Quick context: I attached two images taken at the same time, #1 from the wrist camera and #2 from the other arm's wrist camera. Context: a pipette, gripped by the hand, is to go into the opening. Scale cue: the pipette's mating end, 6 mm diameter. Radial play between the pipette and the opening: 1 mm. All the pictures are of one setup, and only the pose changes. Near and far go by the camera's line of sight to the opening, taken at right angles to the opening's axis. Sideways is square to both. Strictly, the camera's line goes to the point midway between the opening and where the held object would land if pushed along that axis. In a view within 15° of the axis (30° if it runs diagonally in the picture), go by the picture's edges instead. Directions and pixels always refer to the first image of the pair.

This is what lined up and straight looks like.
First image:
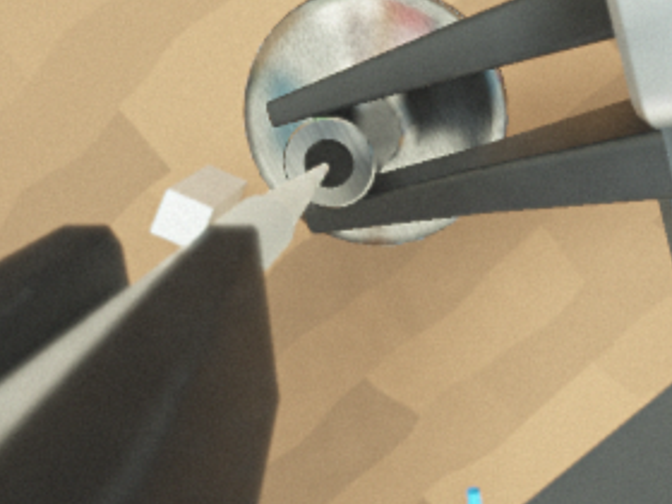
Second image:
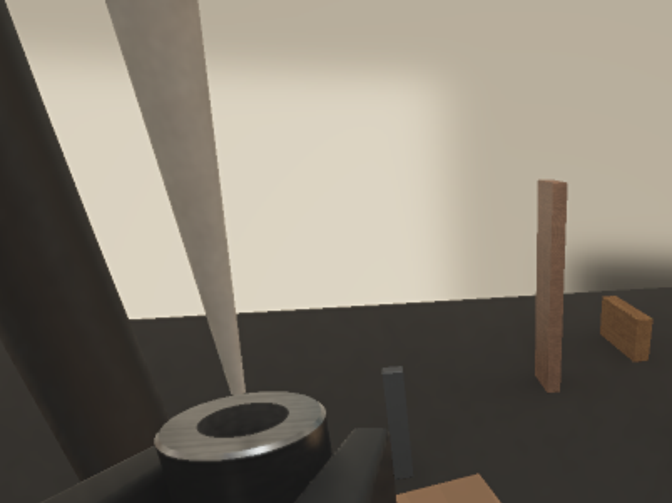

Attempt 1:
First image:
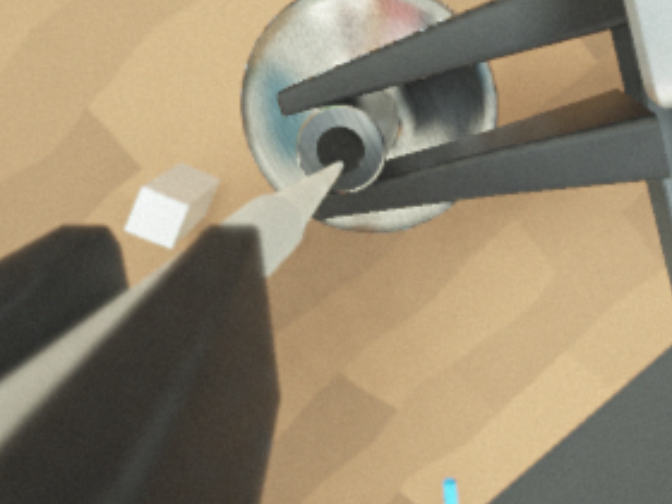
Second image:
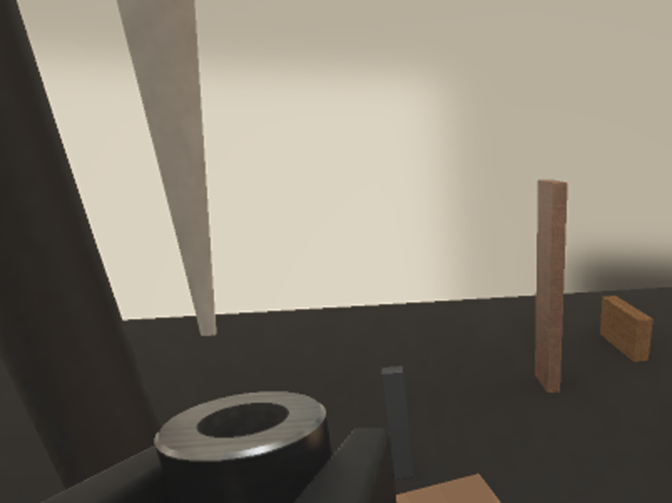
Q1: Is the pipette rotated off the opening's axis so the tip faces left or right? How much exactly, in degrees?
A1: 5 degrees right
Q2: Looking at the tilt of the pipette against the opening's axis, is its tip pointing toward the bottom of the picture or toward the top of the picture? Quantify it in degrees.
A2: 0 degrees
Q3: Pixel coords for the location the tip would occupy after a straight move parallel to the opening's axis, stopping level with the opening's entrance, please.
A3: [346, 155]

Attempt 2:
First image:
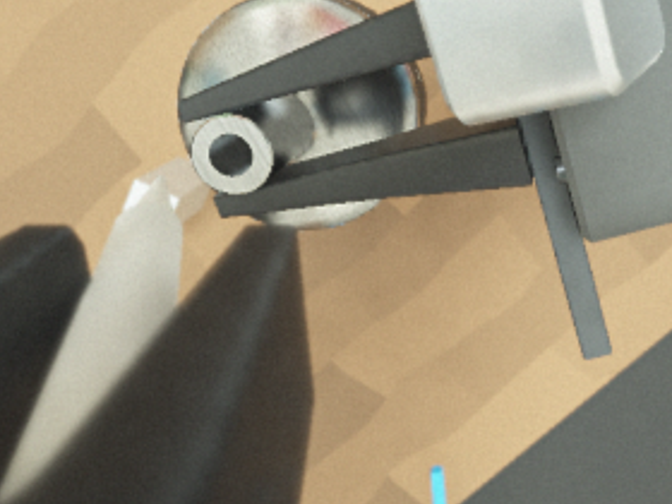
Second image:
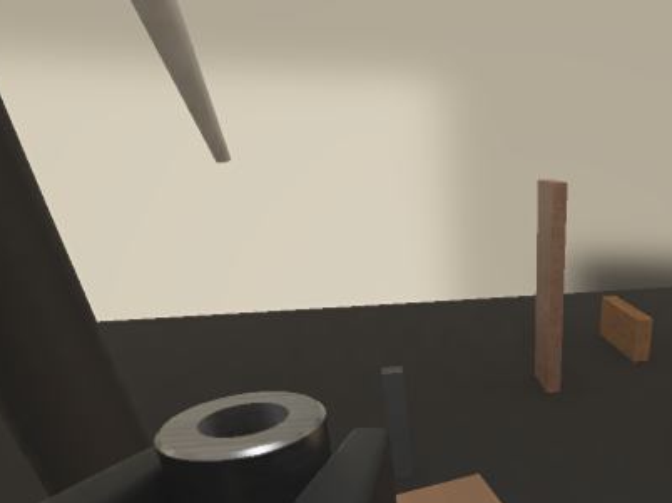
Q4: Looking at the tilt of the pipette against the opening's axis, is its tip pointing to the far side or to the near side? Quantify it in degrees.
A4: 19 degrees to the far side
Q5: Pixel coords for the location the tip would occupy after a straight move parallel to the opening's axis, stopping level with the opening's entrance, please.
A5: [215, 150]
